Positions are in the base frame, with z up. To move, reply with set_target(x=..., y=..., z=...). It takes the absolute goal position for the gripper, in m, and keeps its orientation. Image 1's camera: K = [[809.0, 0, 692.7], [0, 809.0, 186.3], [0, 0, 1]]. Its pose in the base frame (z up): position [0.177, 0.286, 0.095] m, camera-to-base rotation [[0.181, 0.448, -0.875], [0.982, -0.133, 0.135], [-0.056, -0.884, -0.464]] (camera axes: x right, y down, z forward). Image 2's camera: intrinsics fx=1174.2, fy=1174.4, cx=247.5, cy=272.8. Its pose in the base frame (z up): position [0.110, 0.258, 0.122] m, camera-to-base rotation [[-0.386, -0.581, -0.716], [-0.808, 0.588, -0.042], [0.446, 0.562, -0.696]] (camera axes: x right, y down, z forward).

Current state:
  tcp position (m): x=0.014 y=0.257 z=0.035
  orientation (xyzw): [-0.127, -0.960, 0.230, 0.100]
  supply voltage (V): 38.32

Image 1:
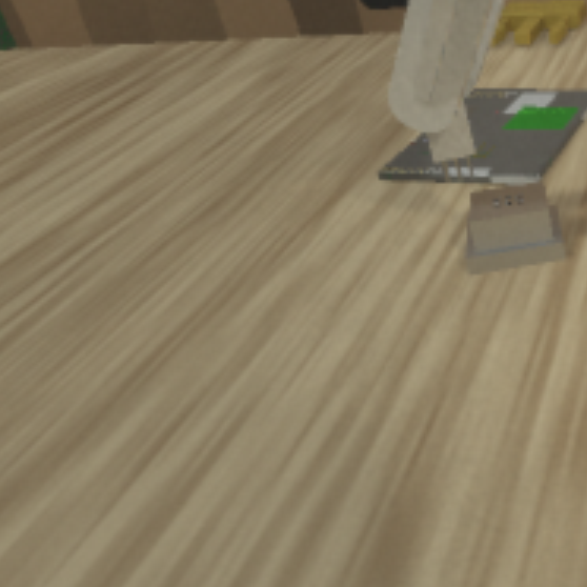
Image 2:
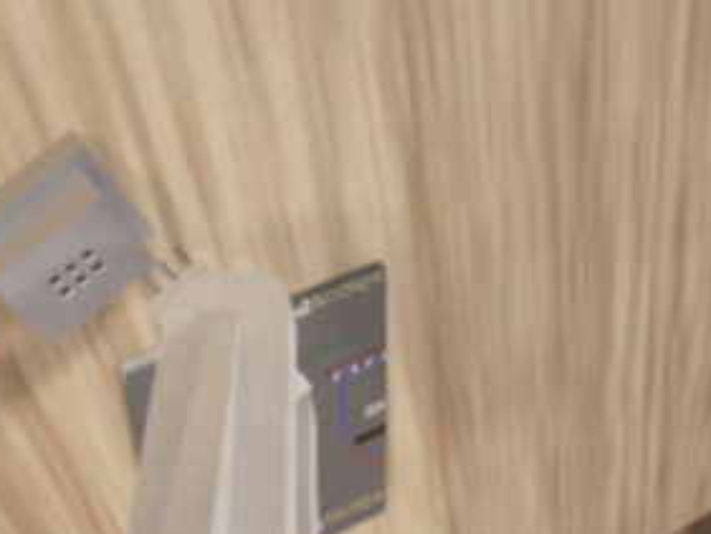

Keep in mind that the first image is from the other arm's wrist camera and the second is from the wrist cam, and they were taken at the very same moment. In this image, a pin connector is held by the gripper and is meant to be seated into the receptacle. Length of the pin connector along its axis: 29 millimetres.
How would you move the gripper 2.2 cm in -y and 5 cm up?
set_target(x=0.014, y=0.235, z=0.085)
